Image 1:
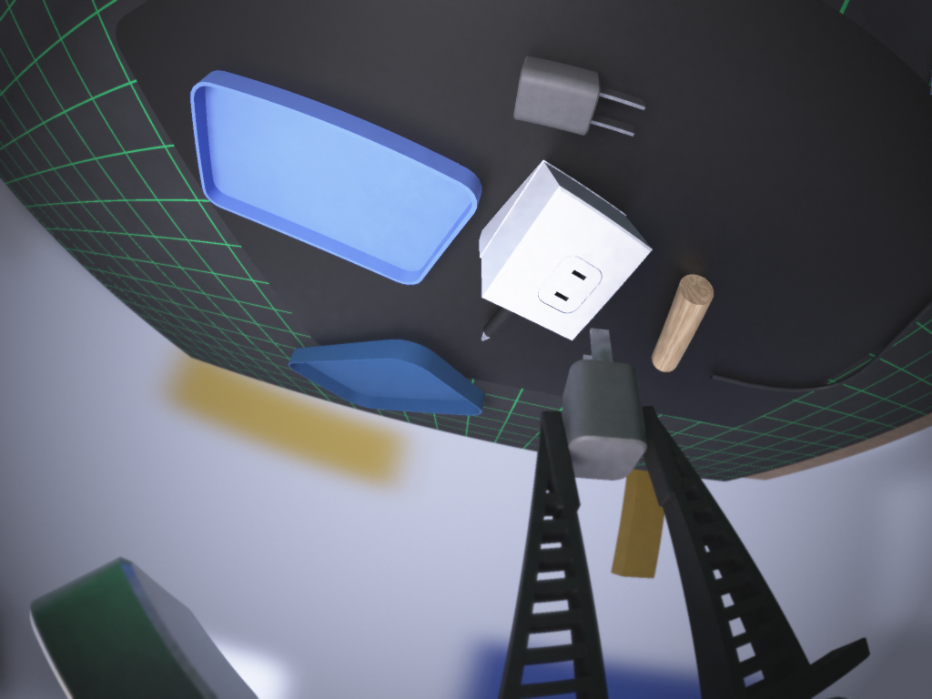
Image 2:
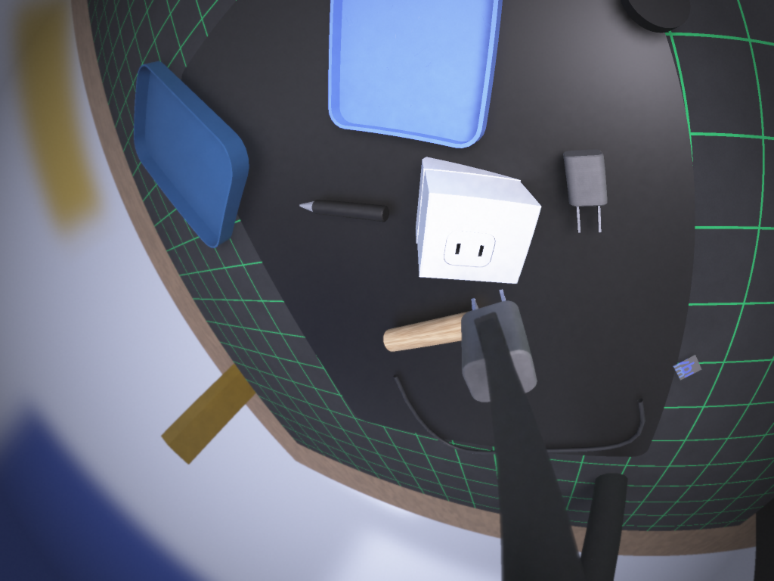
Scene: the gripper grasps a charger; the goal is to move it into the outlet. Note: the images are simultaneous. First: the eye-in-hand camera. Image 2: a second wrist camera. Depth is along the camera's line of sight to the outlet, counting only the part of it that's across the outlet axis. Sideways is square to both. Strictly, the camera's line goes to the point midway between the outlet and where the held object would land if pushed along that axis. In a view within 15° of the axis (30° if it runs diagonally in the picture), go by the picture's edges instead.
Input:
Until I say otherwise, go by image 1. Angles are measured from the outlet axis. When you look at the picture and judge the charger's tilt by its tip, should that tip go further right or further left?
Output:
The tip should go further left.

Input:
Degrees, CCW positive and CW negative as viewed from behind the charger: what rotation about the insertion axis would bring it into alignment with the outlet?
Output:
-29°

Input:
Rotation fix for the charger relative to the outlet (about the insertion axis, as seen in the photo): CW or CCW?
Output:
CW

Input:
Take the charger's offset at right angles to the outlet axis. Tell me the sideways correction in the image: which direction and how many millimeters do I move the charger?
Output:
Left, 1.8 mm

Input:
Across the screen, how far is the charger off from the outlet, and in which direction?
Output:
1.8 mm to the right

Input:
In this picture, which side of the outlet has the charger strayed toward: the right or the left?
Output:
It has strayed toward the right.

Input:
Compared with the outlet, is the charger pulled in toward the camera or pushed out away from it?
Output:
Pulled in

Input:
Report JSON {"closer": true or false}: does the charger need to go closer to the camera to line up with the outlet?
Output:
{"closer": false}
